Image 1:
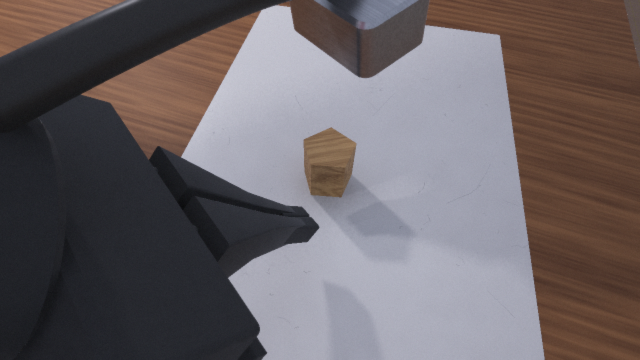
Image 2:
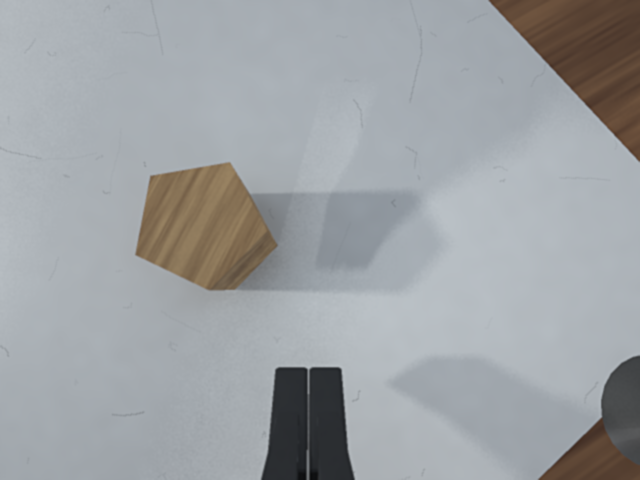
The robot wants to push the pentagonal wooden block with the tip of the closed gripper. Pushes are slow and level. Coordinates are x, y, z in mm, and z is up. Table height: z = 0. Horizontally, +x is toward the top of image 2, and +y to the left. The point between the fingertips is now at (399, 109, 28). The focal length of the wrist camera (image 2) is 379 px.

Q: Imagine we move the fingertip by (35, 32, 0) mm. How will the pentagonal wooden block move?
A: It slides, and turns clockwise by about 25° (seen from above).

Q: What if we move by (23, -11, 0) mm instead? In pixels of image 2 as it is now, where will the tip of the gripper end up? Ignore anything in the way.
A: (342, 305)

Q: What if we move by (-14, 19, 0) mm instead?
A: (246, 427)

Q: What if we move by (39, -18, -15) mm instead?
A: (357, 259)
